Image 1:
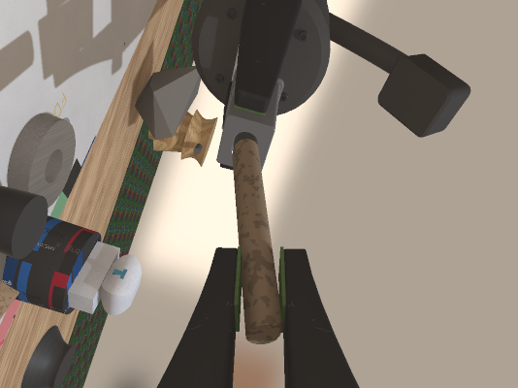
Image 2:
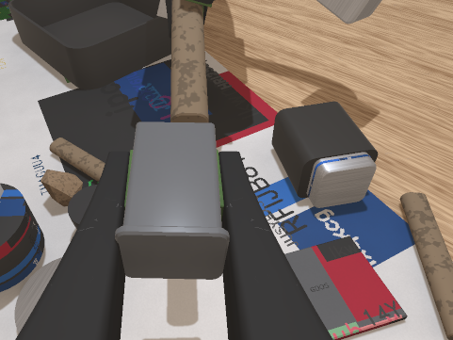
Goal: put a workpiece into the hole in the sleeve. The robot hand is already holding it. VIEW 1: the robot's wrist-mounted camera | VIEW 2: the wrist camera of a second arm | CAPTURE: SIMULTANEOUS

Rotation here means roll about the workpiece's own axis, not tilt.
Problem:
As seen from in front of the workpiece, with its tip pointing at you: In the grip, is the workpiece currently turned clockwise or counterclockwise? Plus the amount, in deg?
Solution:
Counterclockwise, 12°

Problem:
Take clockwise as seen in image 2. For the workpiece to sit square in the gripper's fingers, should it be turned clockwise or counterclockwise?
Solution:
Clockwise

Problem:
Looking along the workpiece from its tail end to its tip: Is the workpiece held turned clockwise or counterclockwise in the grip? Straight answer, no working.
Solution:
Clockwise

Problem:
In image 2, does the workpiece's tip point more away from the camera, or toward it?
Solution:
Toward

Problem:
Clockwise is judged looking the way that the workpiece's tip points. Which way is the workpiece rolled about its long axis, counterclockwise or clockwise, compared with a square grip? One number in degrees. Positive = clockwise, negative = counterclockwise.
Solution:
12
